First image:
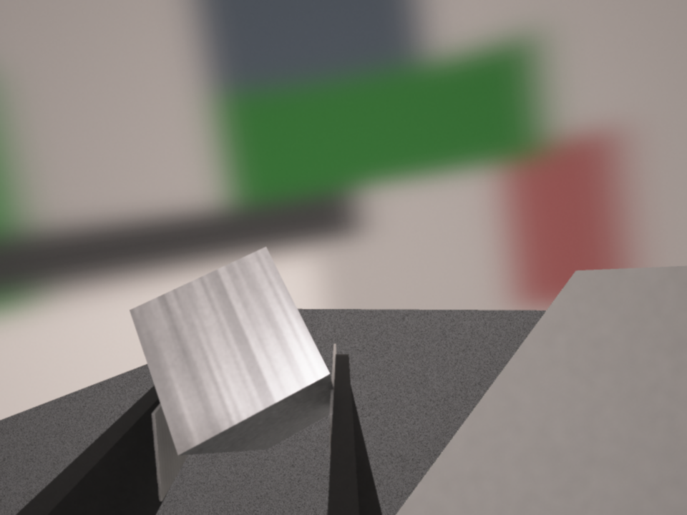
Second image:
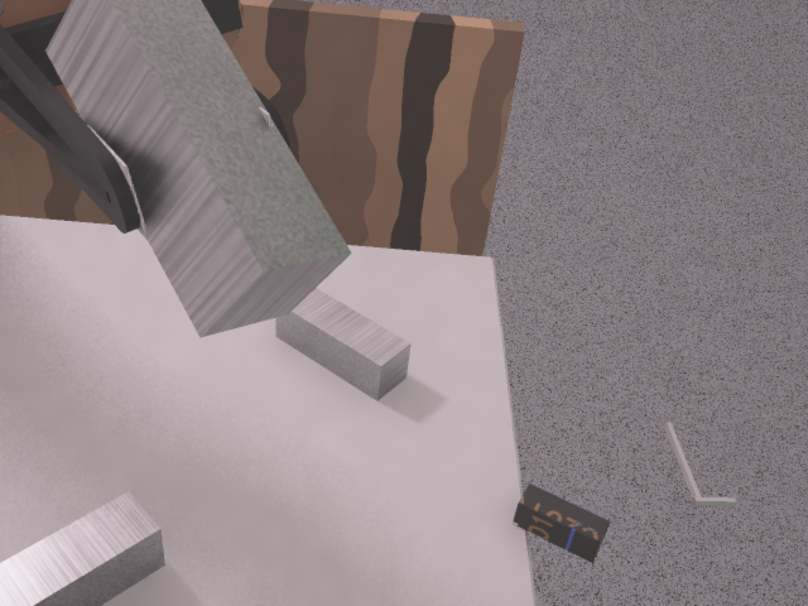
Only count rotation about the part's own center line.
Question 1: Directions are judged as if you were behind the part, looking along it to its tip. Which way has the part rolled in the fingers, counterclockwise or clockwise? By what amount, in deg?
28 deg counterclockwise

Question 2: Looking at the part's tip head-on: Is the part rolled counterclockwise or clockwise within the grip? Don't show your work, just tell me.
clockwise

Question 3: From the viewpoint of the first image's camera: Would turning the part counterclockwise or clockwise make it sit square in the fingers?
clockwise

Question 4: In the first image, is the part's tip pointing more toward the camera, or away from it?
away

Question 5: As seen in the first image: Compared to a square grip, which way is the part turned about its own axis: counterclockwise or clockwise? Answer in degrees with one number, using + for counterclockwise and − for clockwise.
28
